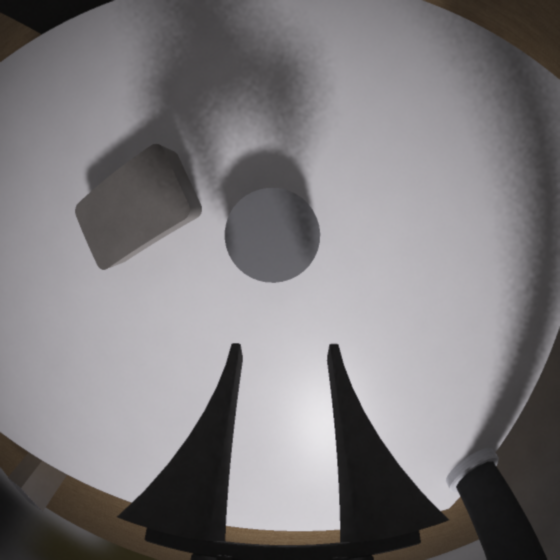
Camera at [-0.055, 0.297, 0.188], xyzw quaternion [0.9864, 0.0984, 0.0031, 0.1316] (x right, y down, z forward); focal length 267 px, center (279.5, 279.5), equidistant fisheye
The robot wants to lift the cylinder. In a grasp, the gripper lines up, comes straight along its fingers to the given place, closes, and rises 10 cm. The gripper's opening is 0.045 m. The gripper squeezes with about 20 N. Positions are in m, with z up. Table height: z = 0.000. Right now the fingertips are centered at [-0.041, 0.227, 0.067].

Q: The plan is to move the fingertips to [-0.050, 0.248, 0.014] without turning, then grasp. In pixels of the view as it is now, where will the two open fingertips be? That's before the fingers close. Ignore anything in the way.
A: [245, 283] and [311, 283]

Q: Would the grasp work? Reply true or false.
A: false
